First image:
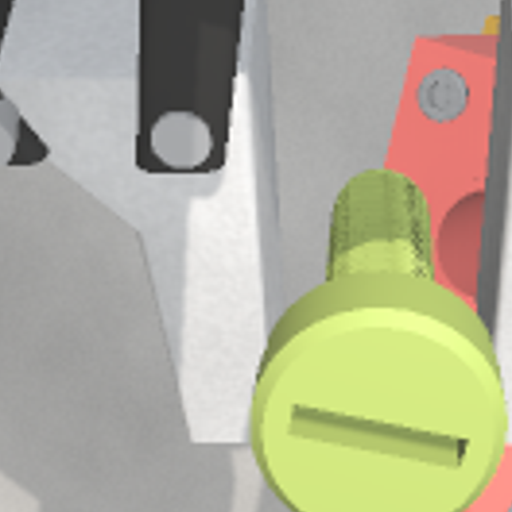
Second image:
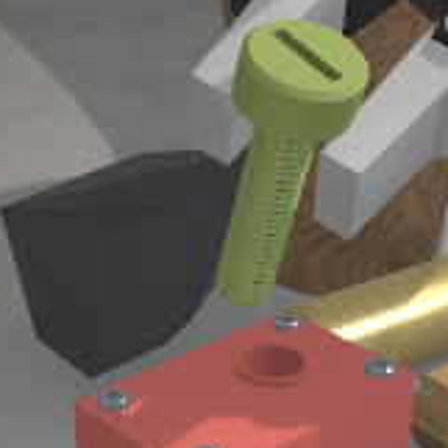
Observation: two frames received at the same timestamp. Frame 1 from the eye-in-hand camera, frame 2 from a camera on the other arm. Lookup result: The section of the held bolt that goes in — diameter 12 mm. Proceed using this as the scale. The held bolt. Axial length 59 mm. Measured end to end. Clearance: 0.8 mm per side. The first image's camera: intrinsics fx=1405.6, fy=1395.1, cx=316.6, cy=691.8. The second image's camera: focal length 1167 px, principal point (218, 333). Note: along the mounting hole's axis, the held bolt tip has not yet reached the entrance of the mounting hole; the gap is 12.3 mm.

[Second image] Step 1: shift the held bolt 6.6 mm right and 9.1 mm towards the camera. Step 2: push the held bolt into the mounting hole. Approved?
No. Swing the held bolt's rear end 10 degrees left and 20 degrees away from the camera, pivoting on its tip. Then make that move, and guide it straight in.
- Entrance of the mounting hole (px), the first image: (488, 245)
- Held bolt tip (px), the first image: (380, 216)
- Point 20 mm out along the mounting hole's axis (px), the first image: (443, 269)
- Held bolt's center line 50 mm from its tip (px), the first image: (378, 394)
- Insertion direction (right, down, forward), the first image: [0.36, -0.40, 0.84]
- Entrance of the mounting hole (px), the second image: (272, 361)
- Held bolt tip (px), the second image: (243, 287)
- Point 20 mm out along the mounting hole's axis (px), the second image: (276, 273)
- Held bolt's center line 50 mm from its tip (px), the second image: (295, 95)
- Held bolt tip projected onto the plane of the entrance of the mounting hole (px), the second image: (241, 338)
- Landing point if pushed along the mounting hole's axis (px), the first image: (411, 205)

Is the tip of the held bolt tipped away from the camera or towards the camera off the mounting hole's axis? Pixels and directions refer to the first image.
Away

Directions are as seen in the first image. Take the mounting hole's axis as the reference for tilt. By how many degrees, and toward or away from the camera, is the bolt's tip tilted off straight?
12 degrees, away from the camera.
